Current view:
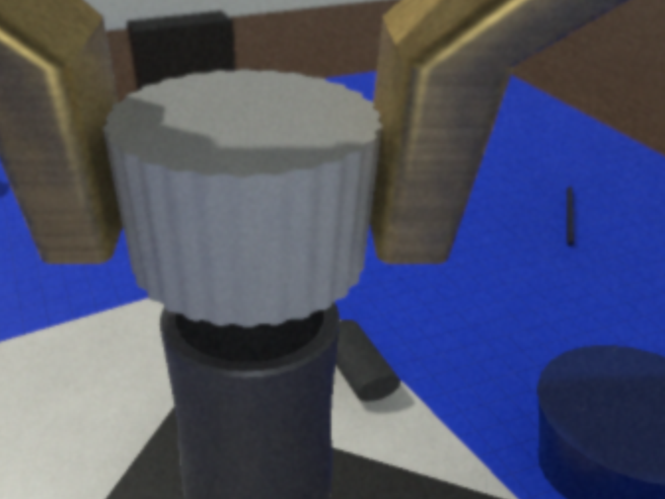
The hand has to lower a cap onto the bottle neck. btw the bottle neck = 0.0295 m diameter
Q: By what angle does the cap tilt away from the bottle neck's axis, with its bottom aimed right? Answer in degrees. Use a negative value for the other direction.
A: 0
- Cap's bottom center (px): (248, 255)
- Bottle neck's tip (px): (249, 313)
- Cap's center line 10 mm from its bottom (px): (246, 190)
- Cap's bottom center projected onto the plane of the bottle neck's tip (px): (250, 311)
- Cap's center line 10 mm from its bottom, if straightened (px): (245, 190)
